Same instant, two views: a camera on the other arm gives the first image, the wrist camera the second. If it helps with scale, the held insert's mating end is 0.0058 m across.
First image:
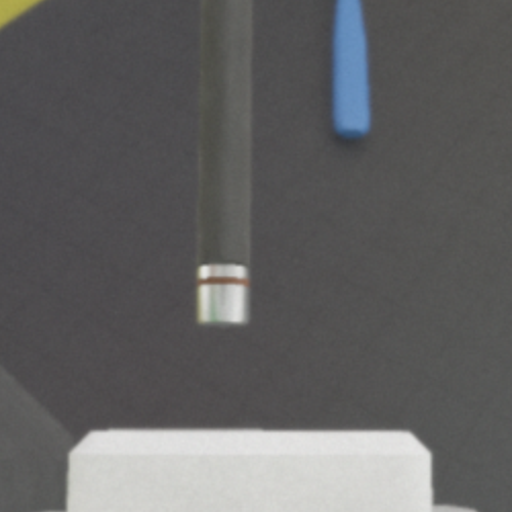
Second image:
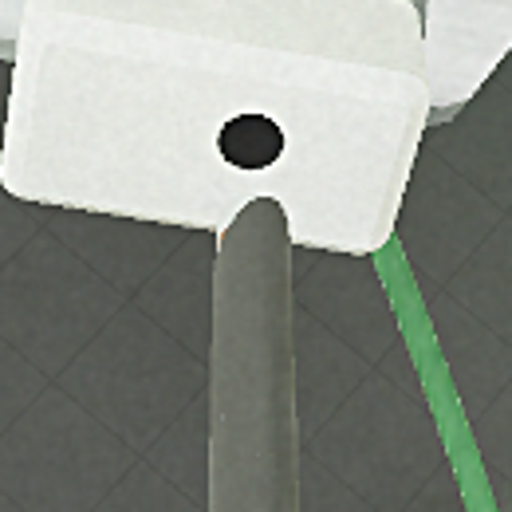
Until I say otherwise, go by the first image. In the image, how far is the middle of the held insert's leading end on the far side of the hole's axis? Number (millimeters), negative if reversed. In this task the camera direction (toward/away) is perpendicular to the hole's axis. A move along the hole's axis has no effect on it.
0.0
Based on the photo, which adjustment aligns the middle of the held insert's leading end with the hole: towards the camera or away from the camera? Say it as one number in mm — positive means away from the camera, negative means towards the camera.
0.0
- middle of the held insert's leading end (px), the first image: [222, 323]
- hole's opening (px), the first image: [221, 432]
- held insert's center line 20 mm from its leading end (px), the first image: [224, 151]
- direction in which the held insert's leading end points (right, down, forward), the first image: [0.00, 0.98, -0.20]
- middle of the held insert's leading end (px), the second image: [251, 219]
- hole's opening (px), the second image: [250, 142]
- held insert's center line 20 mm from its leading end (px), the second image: [251, 369]
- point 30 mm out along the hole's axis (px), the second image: [251, 354]
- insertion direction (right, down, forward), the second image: [-0.02, -0.64, 0.77]
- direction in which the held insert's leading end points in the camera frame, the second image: [-0.02, -0.64, 0.77]
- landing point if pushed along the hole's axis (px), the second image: [250, 142]
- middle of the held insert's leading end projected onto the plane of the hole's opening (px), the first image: [221, 432]
